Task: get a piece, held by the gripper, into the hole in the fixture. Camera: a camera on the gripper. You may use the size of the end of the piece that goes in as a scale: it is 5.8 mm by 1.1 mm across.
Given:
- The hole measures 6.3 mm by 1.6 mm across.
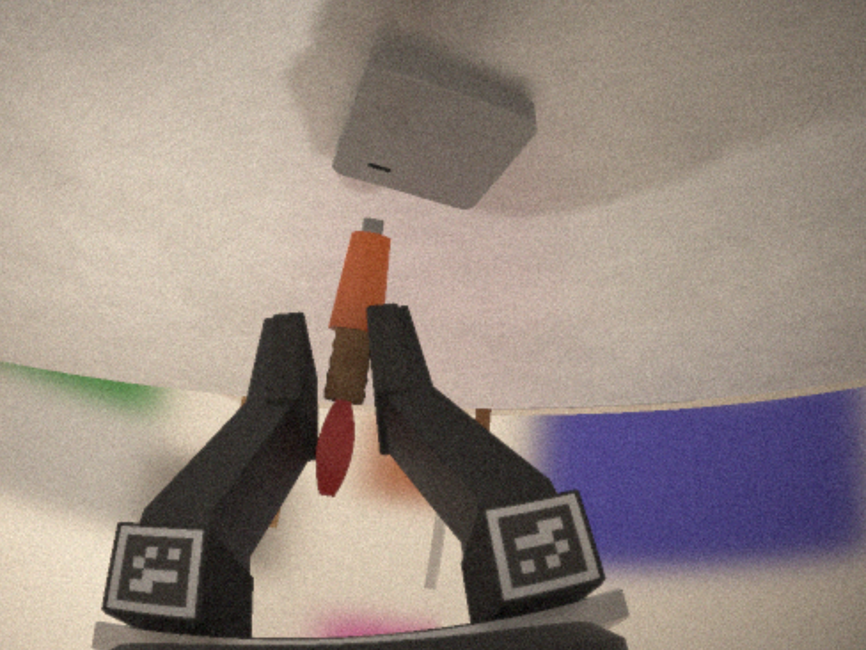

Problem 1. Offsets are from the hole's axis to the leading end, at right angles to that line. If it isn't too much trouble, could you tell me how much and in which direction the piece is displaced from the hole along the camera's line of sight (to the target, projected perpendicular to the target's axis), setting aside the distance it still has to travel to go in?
4 mm away from the camera
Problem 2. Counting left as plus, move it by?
1 mm
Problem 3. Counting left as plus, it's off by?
-1 mm
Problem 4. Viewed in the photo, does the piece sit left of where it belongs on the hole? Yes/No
No
